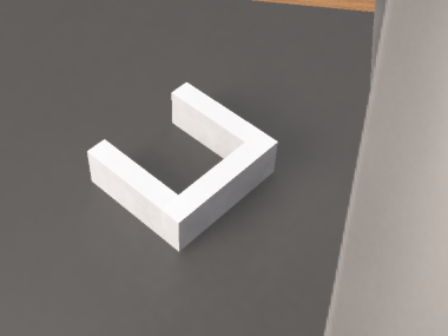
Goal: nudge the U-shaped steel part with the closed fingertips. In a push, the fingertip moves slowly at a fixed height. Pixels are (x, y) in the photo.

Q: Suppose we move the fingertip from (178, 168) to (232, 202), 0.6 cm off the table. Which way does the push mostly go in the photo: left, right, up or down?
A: right

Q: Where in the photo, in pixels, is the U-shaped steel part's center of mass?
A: (193, 169)

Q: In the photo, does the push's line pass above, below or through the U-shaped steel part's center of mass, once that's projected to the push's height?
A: Through it

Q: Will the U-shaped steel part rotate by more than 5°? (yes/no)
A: no
